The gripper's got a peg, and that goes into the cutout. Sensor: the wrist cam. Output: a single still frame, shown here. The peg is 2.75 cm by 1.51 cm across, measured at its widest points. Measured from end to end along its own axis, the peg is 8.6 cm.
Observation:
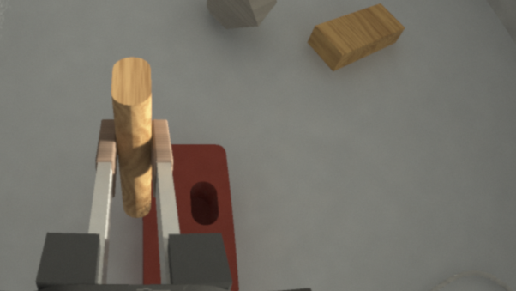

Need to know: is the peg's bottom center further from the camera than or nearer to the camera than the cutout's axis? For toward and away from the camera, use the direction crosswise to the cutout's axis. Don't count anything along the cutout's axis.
nearer

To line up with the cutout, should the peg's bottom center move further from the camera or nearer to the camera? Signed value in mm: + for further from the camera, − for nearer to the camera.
18

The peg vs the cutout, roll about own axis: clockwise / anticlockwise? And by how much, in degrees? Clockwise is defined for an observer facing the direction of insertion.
0°

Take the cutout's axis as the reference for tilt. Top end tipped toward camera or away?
away

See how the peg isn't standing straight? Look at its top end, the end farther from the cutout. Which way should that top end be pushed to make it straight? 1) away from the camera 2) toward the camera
2

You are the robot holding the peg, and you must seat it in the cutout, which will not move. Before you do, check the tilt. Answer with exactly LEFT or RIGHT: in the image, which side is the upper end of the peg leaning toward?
LEFT

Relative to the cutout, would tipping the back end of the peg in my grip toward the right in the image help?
Yes
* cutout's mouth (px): (204, 202)
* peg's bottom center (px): (136, 196)
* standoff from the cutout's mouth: 30 mm
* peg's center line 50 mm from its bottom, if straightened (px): (137, 153)
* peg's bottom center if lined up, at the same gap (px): (212, 183)
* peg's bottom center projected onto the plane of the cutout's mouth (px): (136, 214)
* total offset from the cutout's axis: 44 mm
